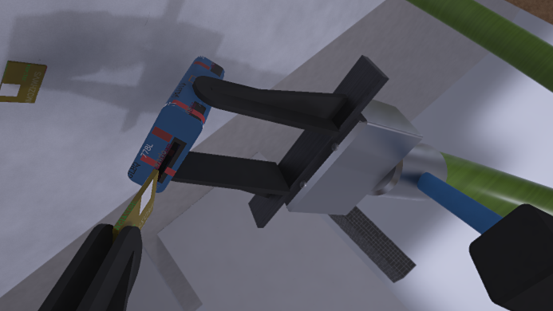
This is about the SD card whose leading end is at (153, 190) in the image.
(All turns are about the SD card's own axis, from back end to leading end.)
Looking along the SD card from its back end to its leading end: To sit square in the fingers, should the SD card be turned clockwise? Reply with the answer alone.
No
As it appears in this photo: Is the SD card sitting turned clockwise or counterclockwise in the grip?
Clockwise
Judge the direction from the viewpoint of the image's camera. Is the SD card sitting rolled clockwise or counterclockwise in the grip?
Clockwise
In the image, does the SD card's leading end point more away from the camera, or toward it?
Away
